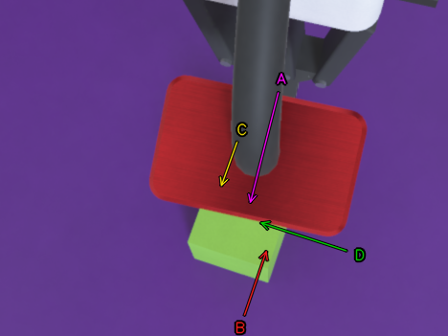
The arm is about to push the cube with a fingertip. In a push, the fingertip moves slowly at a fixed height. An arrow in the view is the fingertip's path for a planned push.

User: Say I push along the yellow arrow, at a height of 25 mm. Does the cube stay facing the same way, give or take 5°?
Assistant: No
